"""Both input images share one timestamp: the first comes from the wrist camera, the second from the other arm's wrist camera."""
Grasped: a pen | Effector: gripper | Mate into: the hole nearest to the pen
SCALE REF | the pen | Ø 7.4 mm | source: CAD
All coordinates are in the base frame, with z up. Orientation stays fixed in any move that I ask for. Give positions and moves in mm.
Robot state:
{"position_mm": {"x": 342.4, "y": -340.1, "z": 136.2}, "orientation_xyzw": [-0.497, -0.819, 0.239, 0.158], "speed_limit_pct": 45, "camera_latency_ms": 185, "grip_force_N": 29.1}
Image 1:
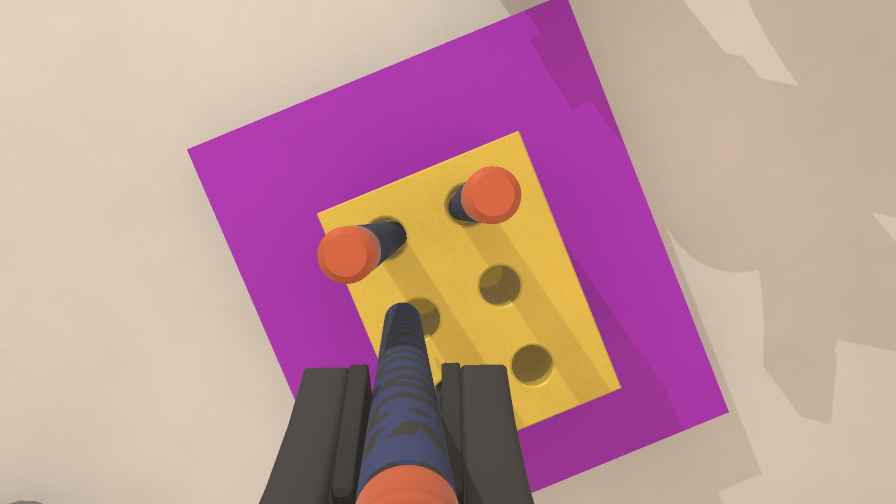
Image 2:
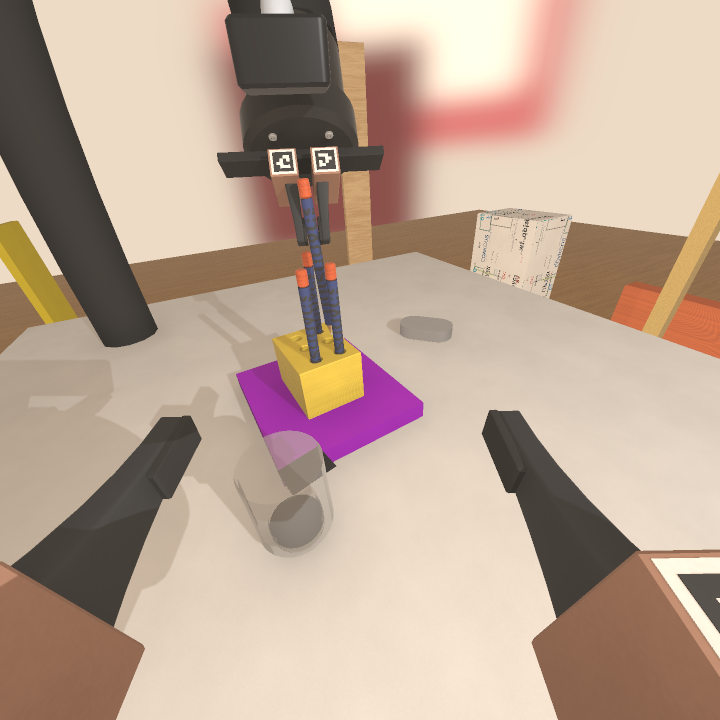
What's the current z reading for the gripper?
136.2 mm
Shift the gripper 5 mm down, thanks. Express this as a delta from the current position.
{"x": 0.0, "y": 0.0, "z": -5.0}
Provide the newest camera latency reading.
185 ms
